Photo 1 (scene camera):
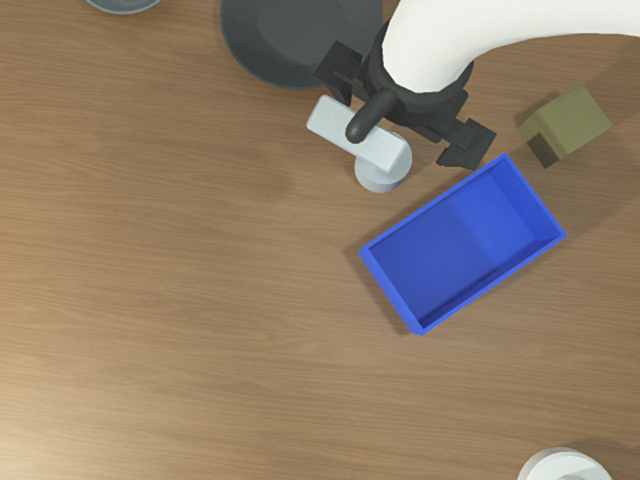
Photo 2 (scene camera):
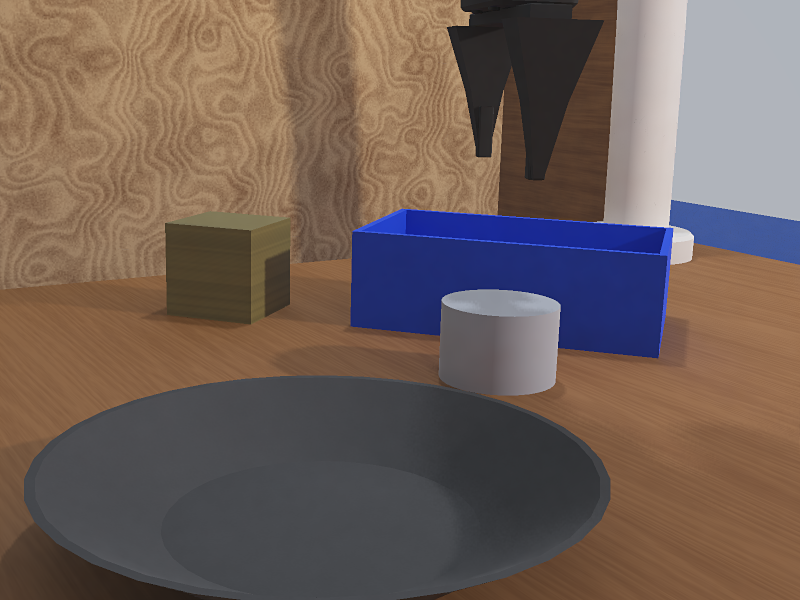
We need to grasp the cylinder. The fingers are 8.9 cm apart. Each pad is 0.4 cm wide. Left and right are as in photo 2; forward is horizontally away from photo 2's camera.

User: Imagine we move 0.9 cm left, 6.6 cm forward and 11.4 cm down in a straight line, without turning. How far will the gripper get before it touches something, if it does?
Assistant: About 5.3 cm
